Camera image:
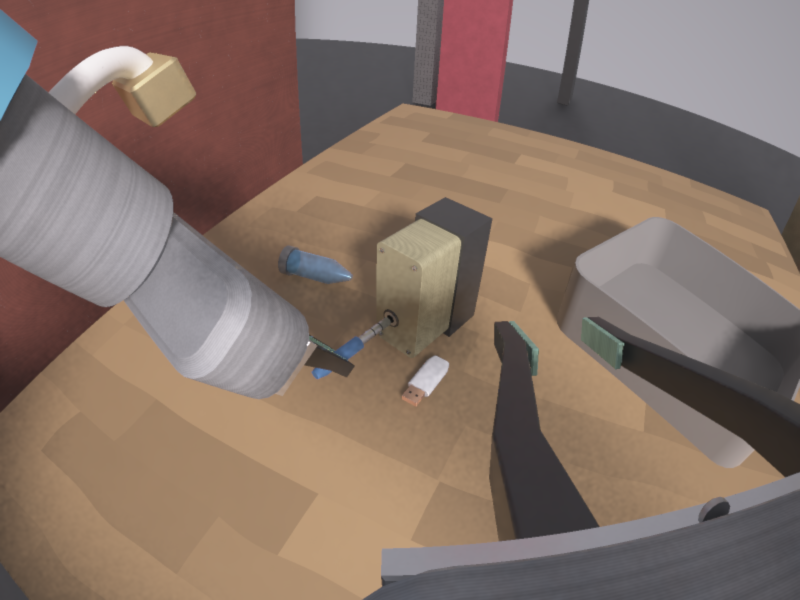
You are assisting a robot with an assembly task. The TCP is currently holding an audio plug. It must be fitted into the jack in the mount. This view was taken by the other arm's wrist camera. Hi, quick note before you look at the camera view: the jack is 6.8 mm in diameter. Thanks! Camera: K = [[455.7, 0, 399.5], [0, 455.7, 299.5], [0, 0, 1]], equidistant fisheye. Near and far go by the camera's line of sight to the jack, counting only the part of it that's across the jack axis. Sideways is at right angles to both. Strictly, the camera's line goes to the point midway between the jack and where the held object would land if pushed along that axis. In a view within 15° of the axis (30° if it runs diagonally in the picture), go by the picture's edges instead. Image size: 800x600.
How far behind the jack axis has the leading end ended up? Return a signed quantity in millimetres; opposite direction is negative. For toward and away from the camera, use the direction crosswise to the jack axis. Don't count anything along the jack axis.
-0.1
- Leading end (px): [388, 320]
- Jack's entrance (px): [390, 318]
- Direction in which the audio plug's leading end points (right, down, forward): [0.66, -0.48, 0.58]
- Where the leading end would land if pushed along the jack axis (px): [390, 318]
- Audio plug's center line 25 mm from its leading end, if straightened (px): [363, 338]
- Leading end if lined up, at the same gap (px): [388, 320]
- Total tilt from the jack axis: 0°
